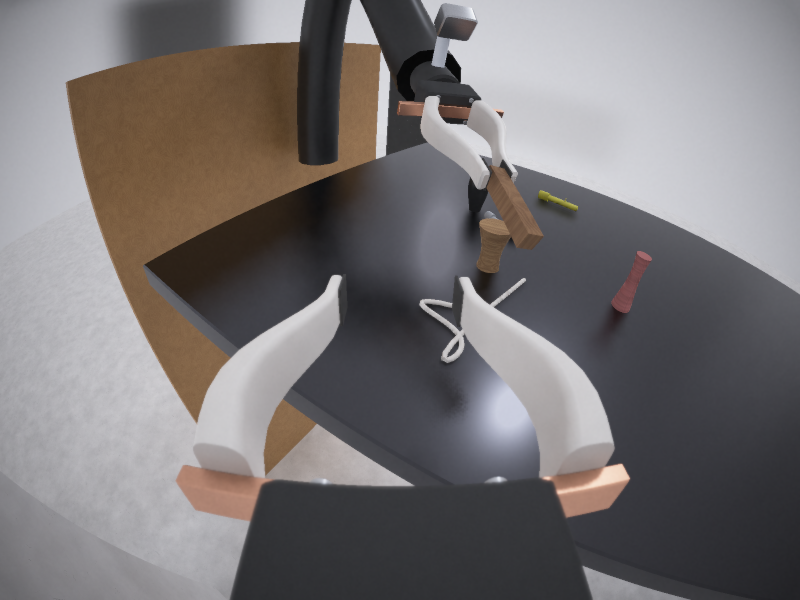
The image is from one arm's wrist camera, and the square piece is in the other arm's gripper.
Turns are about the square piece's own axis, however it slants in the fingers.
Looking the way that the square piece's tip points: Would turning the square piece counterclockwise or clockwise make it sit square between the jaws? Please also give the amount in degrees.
Clockwise, 12°

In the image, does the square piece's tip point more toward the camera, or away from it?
Toward

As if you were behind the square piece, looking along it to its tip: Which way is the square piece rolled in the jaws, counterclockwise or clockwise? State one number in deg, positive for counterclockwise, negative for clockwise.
12
